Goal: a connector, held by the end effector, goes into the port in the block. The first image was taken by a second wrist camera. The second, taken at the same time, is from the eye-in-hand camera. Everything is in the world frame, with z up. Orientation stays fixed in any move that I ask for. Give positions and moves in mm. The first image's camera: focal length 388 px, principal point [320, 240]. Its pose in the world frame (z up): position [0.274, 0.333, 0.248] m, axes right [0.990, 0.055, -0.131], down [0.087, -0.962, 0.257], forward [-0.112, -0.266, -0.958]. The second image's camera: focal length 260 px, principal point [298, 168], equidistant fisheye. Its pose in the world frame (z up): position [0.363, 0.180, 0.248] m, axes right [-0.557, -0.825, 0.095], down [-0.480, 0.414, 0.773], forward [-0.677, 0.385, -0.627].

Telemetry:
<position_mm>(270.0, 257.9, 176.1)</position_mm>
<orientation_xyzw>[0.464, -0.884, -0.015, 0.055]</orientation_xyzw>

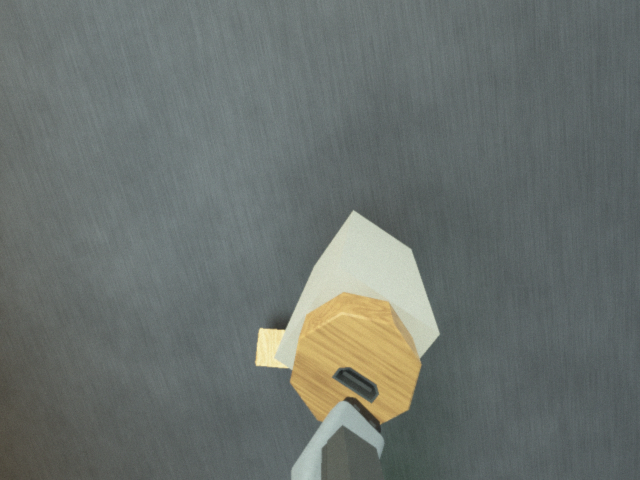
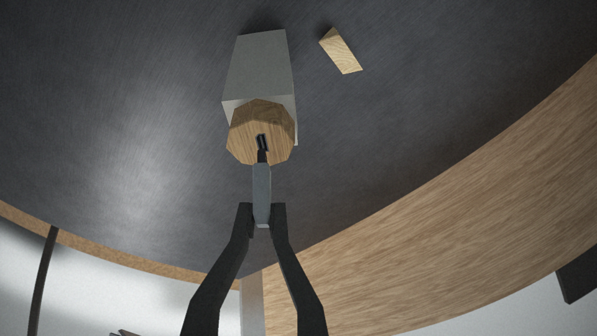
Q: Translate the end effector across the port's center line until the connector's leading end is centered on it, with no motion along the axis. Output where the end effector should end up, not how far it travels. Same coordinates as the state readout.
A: (268.1, 260.9, 176.0)
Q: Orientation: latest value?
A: [0.464, -0.884, -0.015, 0.055]
